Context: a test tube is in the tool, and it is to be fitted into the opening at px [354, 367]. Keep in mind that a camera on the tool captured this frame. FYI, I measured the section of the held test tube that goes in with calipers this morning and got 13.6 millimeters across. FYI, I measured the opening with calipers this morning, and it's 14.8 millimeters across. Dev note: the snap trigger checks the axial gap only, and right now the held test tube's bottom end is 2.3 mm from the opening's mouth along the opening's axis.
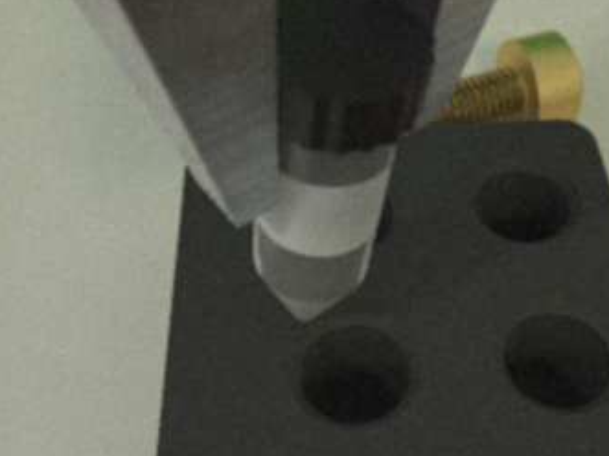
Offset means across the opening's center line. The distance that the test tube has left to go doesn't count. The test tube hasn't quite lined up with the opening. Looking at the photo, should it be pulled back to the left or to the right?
It should be pulled back to the right.
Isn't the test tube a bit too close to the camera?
No
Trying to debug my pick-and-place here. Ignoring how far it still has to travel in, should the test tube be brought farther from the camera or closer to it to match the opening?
Closer
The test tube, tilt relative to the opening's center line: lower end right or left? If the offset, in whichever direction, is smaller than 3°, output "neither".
left
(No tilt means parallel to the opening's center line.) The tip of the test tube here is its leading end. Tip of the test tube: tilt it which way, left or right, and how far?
9° to the right
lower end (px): (305, 310)
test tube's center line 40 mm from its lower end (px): (334, 67)
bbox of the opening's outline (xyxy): [298, 319, 411, 419]
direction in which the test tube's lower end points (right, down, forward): [-0.17, 0.54, 0.83]
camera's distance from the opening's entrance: 9.6 cm
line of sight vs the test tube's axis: 33°
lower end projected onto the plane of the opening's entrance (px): (306, 319)
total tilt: 9°
